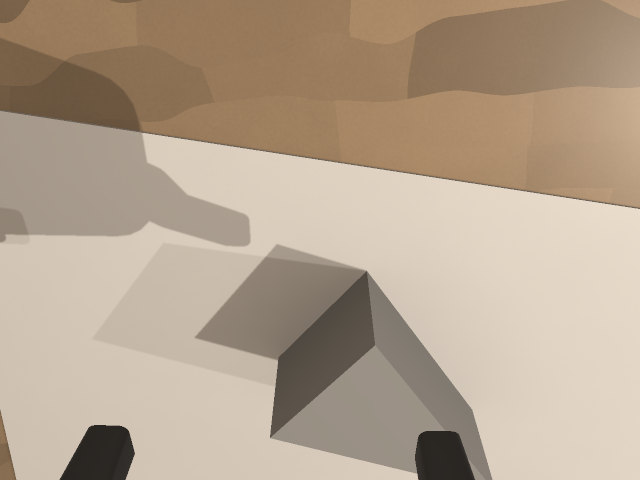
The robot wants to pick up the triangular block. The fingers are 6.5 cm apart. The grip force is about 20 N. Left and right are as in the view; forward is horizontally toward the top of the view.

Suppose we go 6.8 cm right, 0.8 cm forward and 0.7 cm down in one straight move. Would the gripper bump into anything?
No.
